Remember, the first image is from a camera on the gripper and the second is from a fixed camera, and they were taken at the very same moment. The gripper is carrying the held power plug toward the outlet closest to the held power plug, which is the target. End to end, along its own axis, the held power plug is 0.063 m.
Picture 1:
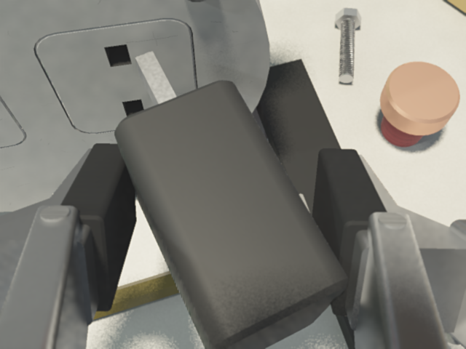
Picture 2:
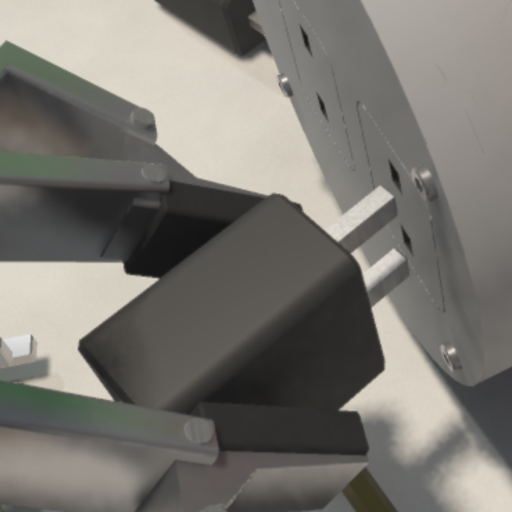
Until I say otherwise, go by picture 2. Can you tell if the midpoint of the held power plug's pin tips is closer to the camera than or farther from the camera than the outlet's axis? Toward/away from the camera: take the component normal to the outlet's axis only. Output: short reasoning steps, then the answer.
Picture 2: leading end at (397, 231), outlet at (401, 210)
Picture 1: leading end at (150, 89), outlet at (126, 83)
Let g be the gap along the axis, d the offset away from picture 2's camera, and s the offset downward in picture 2
s ≈ 3.6 mm
In picture 2 it looks 2.6 mm out along the axis: 0.98 g + 0.19 d = 2.6
In picture 1 it looks 5.3 mm across the axis (right is positive): -0.5 d + 0.86 s = 5.3
Solving: g = 3.5 mm, d = -4.4 mm
Answer: closer
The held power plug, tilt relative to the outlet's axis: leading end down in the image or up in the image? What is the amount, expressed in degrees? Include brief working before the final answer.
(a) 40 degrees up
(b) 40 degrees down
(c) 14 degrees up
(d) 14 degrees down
Leading end at (397, 231)
50 mm back along its center line: (202, 391)
If it were straight, that would be at (167, 337)
The difference has a component of 61.6 px down in the image
At about 5.23 px/mm, that's 61.6 / 5.23 = 11.8 mm
Its tail end leans asin(11.8 / 50) = 14° that way, so its leading end points up in the image
Answer: c
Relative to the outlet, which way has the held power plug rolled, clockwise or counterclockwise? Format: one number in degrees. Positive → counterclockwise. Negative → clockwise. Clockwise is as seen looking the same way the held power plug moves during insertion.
-1
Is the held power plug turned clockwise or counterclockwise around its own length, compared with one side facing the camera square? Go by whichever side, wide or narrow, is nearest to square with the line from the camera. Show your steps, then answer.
Across its leading end, its midline runs from (390, 225) to (404, 236)
Square to the camera, that would run from (391, 223) to (403, 238)
So it's rolled about 31° counterclockwise
Answer: counterclockwise
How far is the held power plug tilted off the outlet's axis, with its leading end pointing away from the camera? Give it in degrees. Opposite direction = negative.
9
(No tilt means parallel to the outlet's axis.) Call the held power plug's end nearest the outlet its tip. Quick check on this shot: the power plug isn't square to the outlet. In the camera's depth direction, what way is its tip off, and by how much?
Away from the camera, 9°
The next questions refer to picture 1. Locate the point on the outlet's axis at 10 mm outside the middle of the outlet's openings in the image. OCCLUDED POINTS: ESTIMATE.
(130, 119)
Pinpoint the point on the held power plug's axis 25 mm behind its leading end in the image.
(194, 175)
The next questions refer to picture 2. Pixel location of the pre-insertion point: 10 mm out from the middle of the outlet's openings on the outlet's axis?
(358, 230)
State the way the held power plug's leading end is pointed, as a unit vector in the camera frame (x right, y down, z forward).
[0.73, -0.59, 0.35]
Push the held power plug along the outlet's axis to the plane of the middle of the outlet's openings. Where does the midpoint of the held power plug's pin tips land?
(412, 224)
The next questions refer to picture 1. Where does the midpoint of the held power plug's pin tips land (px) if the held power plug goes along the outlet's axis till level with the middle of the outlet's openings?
(148, 77)
